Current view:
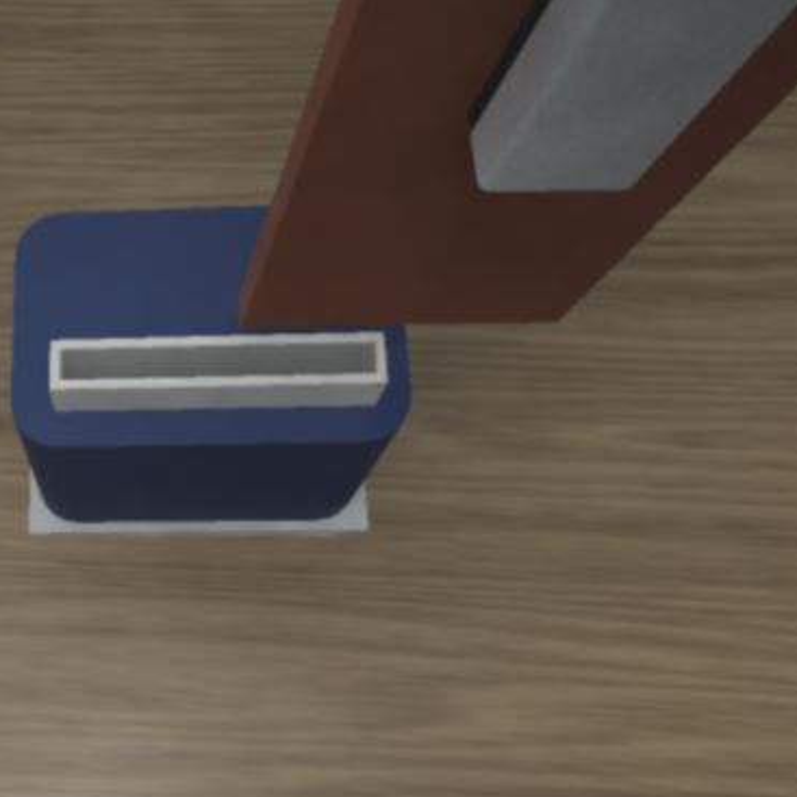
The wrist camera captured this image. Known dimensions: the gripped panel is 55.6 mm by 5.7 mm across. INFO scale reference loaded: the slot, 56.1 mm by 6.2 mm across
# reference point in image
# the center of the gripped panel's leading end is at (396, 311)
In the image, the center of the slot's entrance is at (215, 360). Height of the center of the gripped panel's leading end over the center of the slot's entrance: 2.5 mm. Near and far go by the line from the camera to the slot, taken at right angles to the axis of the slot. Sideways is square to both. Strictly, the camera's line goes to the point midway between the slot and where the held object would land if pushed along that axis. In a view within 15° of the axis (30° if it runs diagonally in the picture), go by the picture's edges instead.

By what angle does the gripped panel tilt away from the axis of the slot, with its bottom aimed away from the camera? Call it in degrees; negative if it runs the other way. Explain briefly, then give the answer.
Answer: Bottom at (396, 311)
30 mm back along its center line: (463, 211)
If it were straight, that would be at (446, 212)
The difference has a component of 6.2 px farther from the camera
At about 5.94 px/mm, that's 6.2 / 5.94 = 1.0 mm
Its rear end leans asin(1.0 / 30) = 2° that way, so its bottom points closer to the camera
Answer: -2
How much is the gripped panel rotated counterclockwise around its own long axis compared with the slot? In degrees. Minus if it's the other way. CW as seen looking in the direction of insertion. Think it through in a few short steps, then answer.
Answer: Across its bottom, its midline runs from (239, 313) to (554, 308)
Matched to the slot, that would run from (239, 309) to (554, 313)
So it's rolled about 2° counterclockwise
Answer: 2
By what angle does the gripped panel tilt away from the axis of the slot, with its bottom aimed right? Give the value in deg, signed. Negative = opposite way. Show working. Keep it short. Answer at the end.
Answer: Bottom at (396, 311)
30 mm back along its center line: (463, 211)
If it were straight, that would be at (446, 212)
The difference has a component of 16.3 px right
At about 7.06 px/mm, that's 16.3 / 7.06 = 2.3 mm
Its rear end leans asin(2.3 / 30) = 4° that way, so its bottom points left
Answer: -4
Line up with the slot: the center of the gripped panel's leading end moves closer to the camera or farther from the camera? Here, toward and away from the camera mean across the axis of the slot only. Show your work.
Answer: Bottom at (396, 311), slot at (215, 360)
Gap along the axis ≈ 2.5 mm
Pushed straight in, it lands at (393, 317)
Its miss has a component of 89.8 px farther from the camera
Scale that way ≈ 5.1 px/mm
Offset = 89.8 / 5.1 = 17.6 mm
Answer: Closer
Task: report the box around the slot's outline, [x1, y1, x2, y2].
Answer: [59, 340, 377, 379]
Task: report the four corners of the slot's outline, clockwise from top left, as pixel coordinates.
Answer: (59, 348), (374, 340), (377, 372), (59, 379)
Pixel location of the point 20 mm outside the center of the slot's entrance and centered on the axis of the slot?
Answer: (223, 305)
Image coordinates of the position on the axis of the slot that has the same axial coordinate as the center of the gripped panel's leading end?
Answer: (216, 354)
